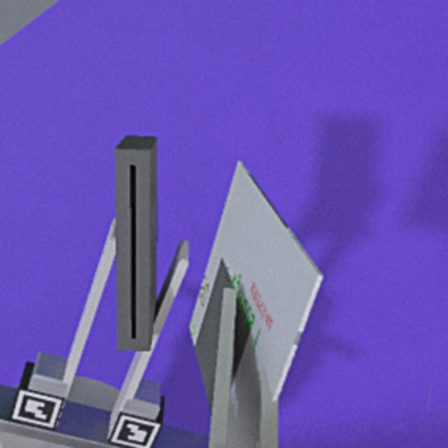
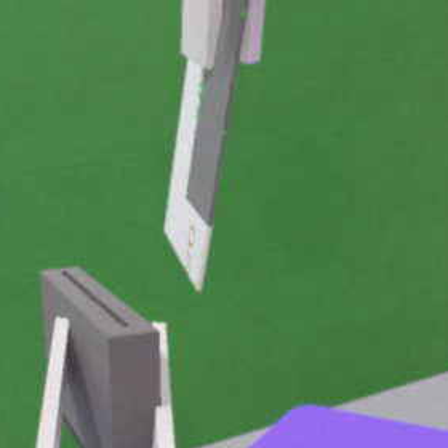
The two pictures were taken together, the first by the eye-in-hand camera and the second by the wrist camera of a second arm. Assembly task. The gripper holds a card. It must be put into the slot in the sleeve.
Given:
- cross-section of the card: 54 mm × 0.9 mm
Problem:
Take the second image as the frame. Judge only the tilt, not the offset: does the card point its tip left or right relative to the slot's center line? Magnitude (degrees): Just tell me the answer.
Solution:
9° left

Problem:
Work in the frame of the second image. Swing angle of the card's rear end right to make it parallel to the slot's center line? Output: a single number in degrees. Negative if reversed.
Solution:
-9

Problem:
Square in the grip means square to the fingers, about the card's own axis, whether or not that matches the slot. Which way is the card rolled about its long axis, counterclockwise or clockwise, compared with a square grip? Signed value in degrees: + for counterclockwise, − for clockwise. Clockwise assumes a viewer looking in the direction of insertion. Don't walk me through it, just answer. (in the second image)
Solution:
-14

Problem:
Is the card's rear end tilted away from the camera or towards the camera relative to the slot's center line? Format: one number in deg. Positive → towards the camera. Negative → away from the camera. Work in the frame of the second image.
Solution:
3

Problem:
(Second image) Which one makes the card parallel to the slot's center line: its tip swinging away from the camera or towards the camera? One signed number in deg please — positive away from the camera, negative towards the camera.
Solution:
-3

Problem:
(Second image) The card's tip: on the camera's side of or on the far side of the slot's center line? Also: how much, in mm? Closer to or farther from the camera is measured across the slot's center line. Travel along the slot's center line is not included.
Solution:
12.4 mm to the far side

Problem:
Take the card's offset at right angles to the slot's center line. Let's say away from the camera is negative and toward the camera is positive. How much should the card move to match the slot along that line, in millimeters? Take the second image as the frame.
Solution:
+12.4 mm

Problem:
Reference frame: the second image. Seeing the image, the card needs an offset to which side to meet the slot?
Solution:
The left

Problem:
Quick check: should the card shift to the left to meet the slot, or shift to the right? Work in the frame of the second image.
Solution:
It should shift to the left.

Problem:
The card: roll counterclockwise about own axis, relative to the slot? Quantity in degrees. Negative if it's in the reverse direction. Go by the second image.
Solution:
-13

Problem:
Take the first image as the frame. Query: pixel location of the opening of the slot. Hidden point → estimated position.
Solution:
(133, 255)

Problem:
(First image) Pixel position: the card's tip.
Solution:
(214, 247)

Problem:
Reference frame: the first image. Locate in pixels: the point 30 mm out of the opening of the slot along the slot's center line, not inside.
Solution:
(124, 284)

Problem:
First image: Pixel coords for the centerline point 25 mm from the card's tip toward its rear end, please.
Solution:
(227, 280)

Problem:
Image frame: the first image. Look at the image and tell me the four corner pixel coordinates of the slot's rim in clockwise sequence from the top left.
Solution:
(129, 167), (135, 167), (136, 336), (131, 336)

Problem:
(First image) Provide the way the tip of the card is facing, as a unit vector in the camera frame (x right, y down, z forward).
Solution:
[-0.18, -0.47, 0.87]

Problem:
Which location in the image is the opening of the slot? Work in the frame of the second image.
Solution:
(90, 295)

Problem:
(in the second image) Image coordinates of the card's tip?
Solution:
(180, 257)

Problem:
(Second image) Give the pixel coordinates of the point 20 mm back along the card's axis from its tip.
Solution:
(192, 173)

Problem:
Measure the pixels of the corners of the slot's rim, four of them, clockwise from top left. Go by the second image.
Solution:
(60, 272), (66, 271), (129, 325), (121, 326)

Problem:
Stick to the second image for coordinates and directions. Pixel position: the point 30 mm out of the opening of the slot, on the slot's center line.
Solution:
(83, 161)

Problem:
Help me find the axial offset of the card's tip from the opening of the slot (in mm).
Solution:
5.6

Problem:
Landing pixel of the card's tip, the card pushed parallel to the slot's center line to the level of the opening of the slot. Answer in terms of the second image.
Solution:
(180, 279)

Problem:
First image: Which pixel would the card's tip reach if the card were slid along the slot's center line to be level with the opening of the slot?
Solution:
(213, 243)

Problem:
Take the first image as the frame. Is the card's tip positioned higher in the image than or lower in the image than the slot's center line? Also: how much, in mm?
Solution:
3.5 mm higher
